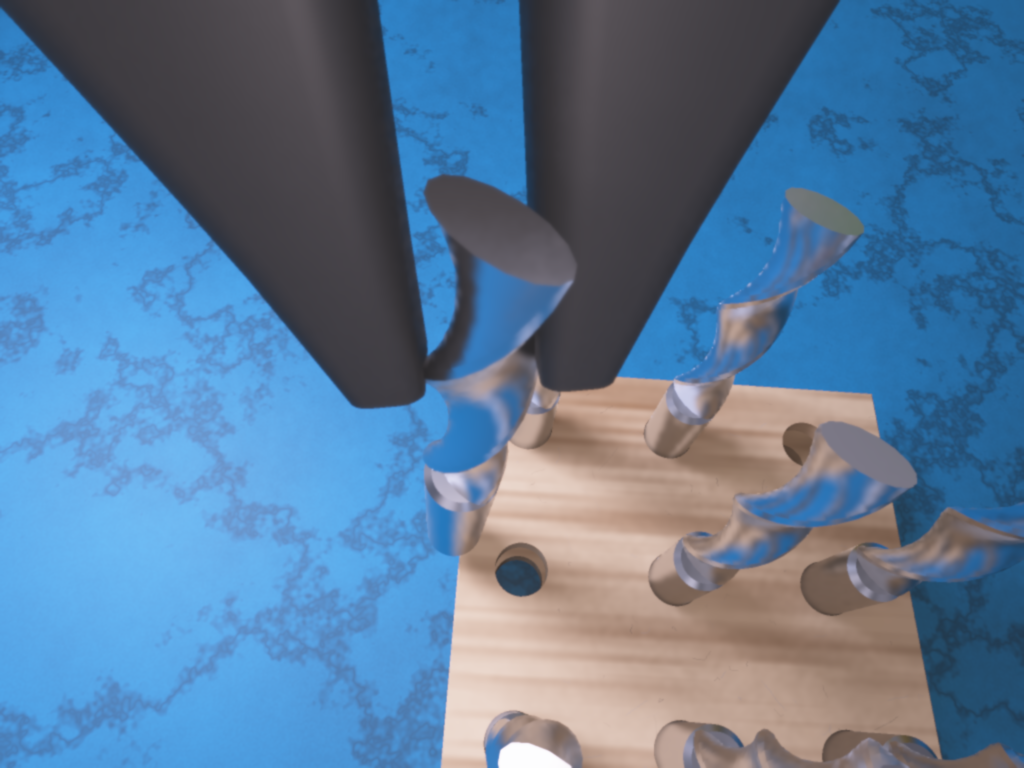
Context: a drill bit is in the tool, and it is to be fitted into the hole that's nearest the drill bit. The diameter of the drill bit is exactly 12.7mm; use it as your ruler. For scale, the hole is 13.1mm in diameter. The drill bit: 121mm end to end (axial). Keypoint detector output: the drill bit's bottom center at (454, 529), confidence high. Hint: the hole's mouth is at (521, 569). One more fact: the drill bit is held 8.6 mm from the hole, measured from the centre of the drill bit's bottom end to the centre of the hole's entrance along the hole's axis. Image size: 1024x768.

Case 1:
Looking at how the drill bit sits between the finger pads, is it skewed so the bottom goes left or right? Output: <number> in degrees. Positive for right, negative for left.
-6
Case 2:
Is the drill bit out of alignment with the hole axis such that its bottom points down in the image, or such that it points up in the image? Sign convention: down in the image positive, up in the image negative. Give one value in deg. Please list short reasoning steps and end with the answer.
Bottom at (454, 529)
50 mm back along its center line: (462, 478)
If it were straight, that would be at (443, 460)
The difference has a component of 17.5 px down in the image
At about 5.67 px/mm, that's 17.5 / 5.67 = 3.1 mm
Its top leans asin(3.1 / 50) = 4° that way, so its bottom points up in the image
Answer: -4
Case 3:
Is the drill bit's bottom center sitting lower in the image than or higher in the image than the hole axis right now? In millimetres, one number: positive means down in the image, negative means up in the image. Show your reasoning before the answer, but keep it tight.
Bottom at (454, 529), hole at (521, 569)
Gap along the axis ≈ 8.6 mm
Pushed straight in, it lands at (455, 538)
Its miss has a component of 30.6 px up in the image
Scale that way ≈ 4.08 px/mm
Offset = 30.6 / 4.08 = 7.5 mm
Answer: -7.5
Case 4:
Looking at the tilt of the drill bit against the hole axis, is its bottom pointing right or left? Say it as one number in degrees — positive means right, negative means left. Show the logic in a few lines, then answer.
Bottom at (454, 529)
50 mm back along its center line: (462, 478)
If it were straight, that would be at (443, 460)
The difference has a component of 19.1 px right
At about 5.95 px/mm, that's 19.1 / 5.95 = 3.2 mm
Its top leans asin(3.2 / 50) = 4° that way, so its bottom points left
Answer: -4
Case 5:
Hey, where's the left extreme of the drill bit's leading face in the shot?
(432, 529)
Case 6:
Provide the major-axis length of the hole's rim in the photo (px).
54
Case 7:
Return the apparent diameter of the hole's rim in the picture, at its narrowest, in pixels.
53
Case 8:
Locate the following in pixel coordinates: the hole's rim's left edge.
(494, 569)
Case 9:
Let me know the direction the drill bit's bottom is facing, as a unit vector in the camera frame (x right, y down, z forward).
[-0.11, 0.36, 0.93]
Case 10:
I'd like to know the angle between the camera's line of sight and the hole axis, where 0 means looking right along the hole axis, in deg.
11
